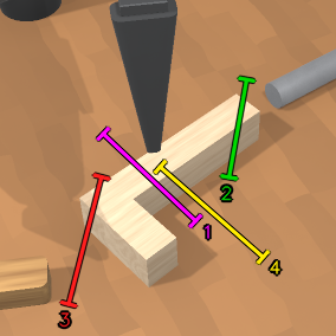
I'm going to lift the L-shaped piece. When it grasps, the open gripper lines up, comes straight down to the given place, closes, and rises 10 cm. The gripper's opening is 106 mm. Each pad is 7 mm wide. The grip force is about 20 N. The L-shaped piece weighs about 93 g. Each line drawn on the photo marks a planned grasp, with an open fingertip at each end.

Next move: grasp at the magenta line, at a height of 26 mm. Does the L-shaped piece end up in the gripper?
Yes
